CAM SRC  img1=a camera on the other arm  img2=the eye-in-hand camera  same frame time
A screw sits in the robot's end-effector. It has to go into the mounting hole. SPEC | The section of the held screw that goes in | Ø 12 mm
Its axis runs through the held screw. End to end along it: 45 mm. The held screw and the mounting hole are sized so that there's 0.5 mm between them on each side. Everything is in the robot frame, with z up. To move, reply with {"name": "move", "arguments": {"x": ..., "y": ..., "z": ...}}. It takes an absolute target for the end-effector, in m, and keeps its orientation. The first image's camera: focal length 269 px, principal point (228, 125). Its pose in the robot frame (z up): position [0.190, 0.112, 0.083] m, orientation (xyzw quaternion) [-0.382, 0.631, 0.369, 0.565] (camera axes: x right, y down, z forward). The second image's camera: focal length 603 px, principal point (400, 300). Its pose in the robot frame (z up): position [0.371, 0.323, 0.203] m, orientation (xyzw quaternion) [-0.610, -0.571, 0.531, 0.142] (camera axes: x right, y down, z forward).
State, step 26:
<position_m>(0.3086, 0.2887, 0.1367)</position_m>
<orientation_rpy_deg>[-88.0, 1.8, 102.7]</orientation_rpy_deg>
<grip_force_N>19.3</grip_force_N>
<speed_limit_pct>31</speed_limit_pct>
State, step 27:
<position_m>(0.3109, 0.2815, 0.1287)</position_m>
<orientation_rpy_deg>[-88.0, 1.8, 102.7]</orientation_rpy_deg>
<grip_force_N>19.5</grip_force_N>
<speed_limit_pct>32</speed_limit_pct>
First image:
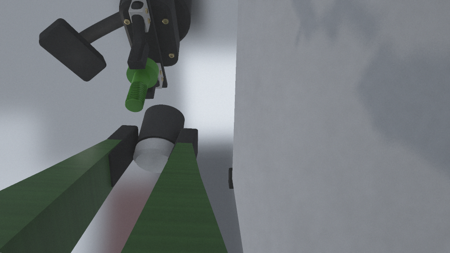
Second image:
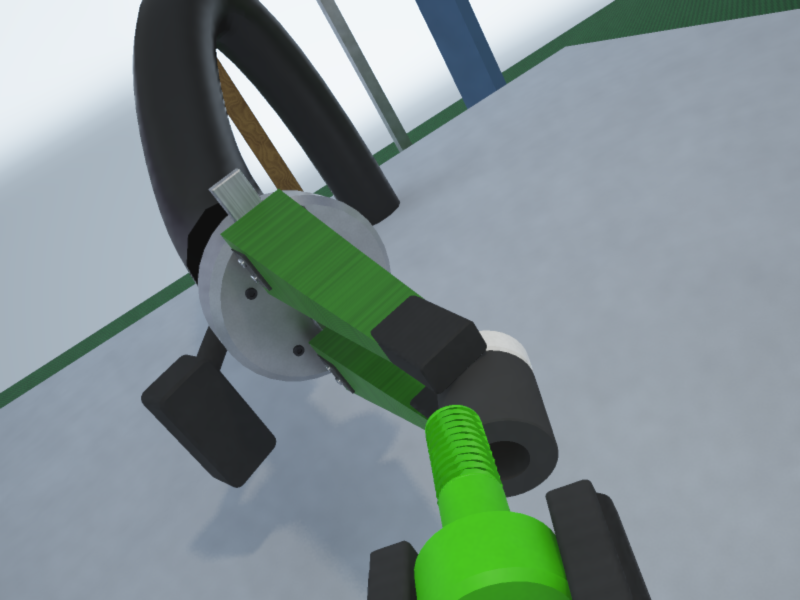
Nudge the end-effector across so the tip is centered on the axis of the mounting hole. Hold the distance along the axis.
{"name": "move", "arguments": {"x": 0.3084, "y": 0.2836, "z": 0.1075}}

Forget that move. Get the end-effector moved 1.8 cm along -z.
{"name": "move", "arguments": {"x": 0.3109, "y": 0.2815, "z": 0.1107}}
